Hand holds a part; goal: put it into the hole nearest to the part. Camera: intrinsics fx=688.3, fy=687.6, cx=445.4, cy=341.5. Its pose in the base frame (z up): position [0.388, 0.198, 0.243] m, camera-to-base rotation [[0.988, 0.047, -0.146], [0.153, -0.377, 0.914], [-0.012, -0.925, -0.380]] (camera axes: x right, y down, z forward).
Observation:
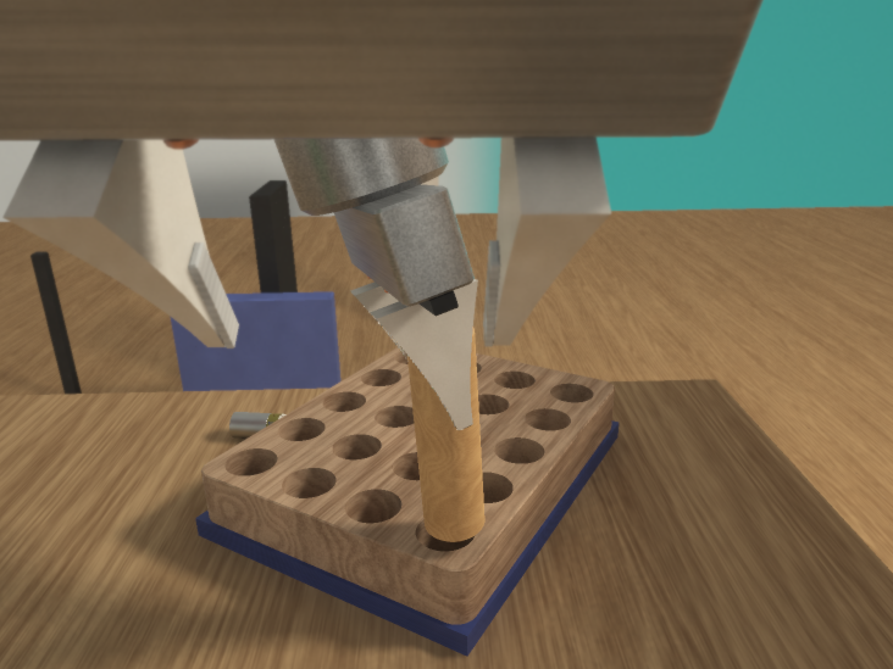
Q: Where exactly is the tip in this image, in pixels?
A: x=454, y=524
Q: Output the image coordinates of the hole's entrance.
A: x=445, y=531
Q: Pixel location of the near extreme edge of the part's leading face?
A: x=455, y=541
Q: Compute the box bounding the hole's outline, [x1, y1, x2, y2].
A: [415, 513, 475, 551]
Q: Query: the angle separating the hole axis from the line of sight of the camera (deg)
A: 52 degrees
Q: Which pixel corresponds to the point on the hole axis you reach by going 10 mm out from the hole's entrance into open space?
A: x=445, y=513
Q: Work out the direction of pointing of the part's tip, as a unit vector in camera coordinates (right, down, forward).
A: [0.07, 0.90, 0.43]
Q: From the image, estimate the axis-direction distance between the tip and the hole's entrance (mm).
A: 7.9 mm
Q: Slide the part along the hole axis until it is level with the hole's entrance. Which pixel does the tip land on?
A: x=454, y=538
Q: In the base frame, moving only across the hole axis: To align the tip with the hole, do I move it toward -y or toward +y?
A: +y
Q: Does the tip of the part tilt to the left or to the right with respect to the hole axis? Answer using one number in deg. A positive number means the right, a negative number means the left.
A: +3
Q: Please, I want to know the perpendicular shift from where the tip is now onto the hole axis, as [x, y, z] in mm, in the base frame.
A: [-5.0, 4.4, 0.0]
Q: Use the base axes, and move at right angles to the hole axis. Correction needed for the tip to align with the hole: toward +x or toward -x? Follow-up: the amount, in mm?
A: -x, 5.0 mm
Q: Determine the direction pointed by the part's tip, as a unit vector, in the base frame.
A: [0.05, 0.06, -1.00]
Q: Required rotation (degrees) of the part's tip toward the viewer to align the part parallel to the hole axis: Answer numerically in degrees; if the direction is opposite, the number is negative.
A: +3
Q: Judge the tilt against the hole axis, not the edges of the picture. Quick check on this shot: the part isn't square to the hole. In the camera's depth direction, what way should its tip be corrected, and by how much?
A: Toward the camera, 3°
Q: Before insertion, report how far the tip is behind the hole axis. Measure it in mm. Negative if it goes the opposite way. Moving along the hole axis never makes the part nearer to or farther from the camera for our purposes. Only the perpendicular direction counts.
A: -5.1
